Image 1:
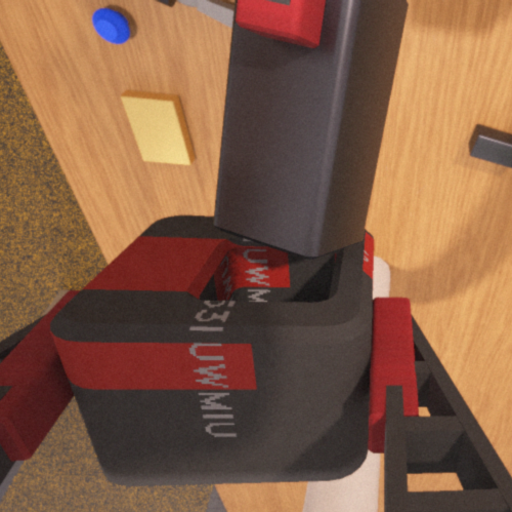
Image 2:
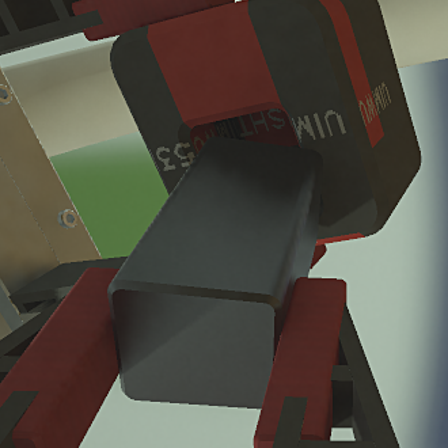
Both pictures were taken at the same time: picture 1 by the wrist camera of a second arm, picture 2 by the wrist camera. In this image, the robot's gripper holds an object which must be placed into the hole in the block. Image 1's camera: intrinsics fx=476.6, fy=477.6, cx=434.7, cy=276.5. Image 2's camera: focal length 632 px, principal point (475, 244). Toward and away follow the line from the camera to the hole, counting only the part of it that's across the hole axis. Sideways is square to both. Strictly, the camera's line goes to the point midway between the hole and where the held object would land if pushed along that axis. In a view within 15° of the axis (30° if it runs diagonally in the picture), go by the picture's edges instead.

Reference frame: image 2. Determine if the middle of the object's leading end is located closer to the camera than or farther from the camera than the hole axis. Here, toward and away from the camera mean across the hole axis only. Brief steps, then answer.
Image 2: tip at (265, 191), hole at (251, 172)
Image 1: tip at (292, 236), hole at (273, 266)
Let g be the gap along the axis, d the offset away from image 2's camera, and s the offset downward in image 2
s ≈ 4.0 mm
In image 2 it looks 0.4 mm out along the axis: 0.54 g + 0.84 d - 0.03 s = 0.4
In image 1 it looks 5.0 mm out along the axis: 0.89 g - 0.46 d + 0.09 s = 5.0
Solving: g = 4.2 mm, d = -2.1 mm
So: closer
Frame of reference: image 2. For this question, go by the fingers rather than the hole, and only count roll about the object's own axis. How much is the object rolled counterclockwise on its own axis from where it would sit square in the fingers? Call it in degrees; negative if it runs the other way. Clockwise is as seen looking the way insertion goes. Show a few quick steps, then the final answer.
Across its tip, its midline runs from (212, 184) to (316, 197)
Square in the fingers, that would run from (212, 188) to (316, 194)
So it's rolled about 4° clockwise
So: -4
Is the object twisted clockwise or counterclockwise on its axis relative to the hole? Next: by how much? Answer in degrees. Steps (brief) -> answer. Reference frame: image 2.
Across its tip, its midline runs from (212, 184) to (316, 197)
Matched to the hole, that would run from (217, 203) to (313, 178)
So it's rolled about 25° clockwise
So: 25° clockwise
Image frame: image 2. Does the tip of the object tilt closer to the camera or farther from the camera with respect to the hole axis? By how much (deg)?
5° farther
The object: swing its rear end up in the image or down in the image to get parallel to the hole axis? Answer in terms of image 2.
up
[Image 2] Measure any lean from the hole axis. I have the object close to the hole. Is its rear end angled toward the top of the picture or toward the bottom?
Bottom
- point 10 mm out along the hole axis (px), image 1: (269, 211)
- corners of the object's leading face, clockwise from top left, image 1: (214, 228), (279, 216), (360, 242), (309, 260)
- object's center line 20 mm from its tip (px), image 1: (310, 119)
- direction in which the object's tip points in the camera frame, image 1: [-0.23, 0.93, 0.30]
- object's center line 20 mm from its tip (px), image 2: (238, 254)
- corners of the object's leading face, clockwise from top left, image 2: (210, 137), (319, 152), (313, 239), (213, 227)
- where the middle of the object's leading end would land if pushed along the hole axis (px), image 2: (274, 183)
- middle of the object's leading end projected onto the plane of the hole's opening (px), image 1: (294, 257)
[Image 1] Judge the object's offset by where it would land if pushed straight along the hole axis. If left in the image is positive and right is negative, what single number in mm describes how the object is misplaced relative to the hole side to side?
-3.5 mm
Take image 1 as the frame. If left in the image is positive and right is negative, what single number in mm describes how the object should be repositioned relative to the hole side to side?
+3.5 mm
